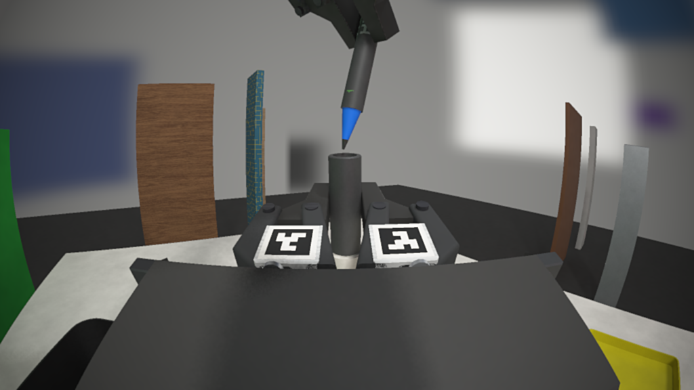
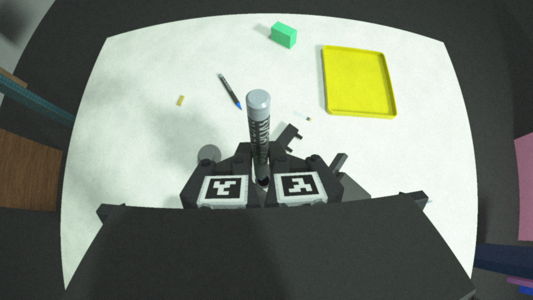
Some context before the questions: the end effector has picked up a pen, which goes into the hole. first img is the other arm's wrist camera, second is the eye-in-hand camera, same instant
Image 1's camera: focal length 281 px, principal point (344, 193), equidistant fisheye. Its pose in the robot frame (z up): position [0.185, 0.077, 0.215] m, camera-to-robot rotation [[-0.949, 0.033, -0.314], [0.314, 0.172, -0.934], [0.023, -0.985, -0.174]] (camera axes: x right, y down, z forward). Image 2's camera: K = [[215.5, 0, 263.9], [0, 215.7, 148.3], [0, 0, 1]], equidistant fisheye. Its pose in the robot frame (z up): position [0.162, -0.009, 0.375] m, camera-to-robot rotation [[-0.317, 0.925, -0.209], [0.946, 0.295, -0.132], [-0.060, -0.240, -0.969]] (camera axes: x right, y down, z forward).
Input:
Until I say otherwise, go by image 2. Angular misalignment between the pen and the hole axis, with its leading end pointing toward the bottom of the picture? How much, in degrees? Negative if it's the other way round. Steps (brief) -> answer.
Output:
Leading end at (261, 179)
50 mm back along its center line: (260, 153)
If it were straight, that would be at (260, 179)
The difference has a component of 26.2 px toward the top of the picture
At about 1.87 px/mm, that's 26.2 / 1.87 = 14.0 mm
Its rear end leans asin(14.0 / 50) = 16° that way, so its leading end points toward the bottom of the picture
Final answer: 16
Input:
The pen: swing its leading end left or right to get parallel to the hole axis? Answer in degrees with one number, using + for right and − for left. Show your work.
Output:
Leading end at (261, 179)
50 mm back along its center line: (260, 153)
If it were straight, that would be at (260, 179)
The difference has a component of 0.7 px left
At about 1.87 px/mm, that's 0.7 / 1.87 = 0.4 mm
Its rear end leans asin(0.4 / 50) = 0° that way
Final answer: 0
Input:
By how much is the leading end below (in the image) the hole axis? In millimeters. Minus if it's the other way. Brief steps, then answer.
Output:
Leading end at (261, 179), hole at (263, 180)
Gap along the axis ≈ 1.9 mm
Pushed straight in, it lands at (261, 179)
Its miss has a component of 0.6 px toward the top of the picture
Scale that way ≈ 1.3 px/mm
Offset = 0.6 / 1.3 = 0.5 mm
Final answer: -0.5
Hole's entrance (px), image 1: (344, 155)
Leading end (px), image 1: (343, 149)
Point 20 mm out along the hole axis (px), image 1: (344, 102)
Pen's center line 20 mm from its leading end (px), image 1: (353, 99)
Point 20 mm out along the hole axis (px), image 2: (263, 180)
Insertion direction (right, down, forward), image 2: [-0.01, 0.14, 0.99]
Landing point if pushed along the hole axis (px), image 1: (343, 154)
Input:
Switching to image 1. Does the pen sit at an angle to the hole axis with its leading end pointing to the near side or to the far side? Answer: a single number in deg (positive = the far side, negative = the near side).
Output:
-10
